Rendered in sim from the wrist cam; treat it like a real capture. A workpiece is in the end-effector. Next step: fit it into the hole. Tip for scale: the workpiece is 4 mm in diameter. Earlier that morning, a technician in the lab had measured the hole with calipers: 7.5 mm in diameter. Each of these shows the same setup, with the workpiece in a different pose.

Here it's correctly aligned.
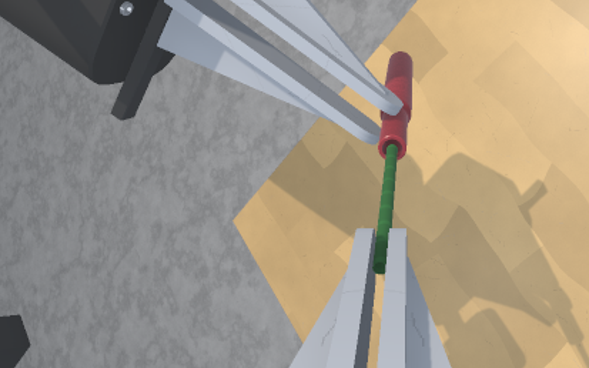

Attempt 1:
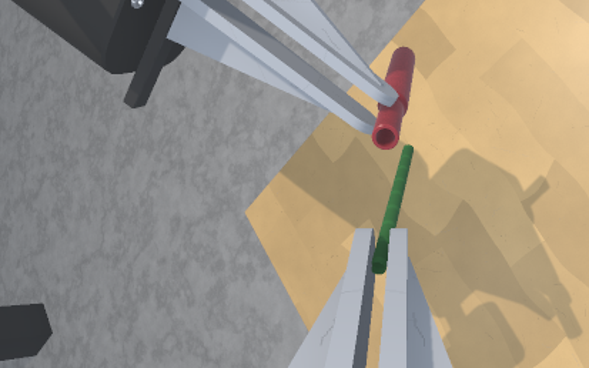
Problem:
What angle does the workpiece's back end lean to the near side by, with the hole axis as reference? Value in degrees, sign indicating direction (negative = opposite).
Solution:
-1
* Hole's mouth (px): [385, 137]
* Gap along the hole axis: 10 mm

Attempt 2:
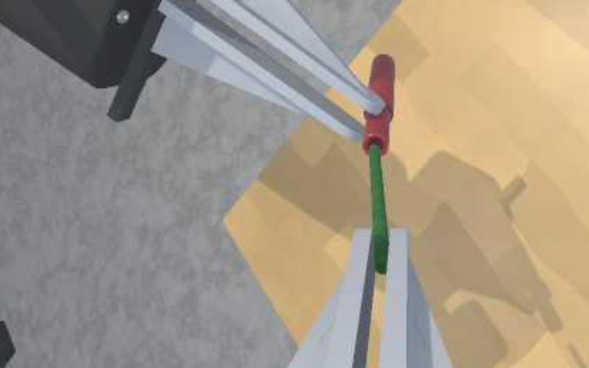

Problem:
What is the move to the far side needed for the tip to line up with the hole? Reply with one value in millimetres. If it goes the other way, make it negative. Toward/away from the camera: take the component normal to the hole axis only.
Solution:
5
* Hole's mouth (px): [375, 146]
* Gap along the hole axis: 14 mm
